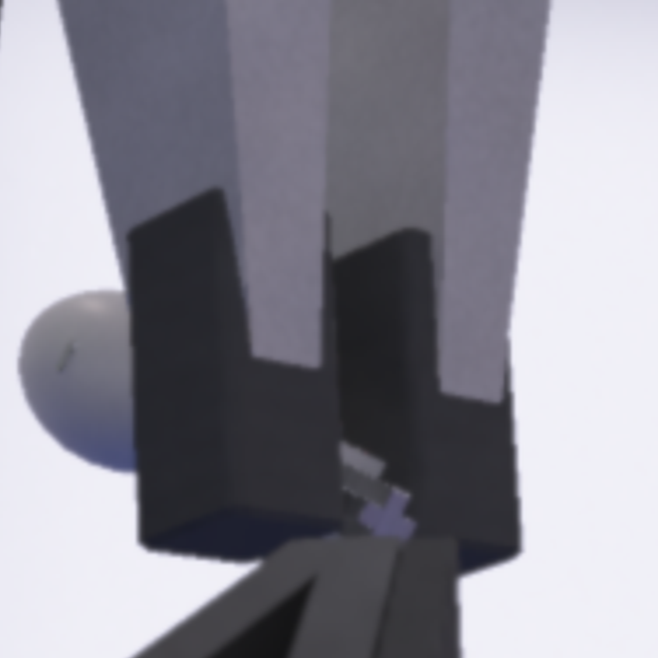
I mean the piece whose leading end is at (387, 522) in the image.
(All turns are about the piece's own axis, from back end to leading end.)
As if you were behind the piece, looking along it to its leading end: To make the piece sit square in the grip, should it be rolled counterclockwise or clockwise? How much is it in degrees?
clockwise, 12°
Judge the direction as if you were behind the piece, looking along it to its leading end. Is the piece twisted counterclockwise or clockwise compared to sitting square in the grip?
counterclockwise
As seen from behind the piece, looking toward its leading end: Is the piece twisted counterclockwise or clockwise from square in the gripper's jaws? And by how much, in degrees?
counterclockwise, 12°
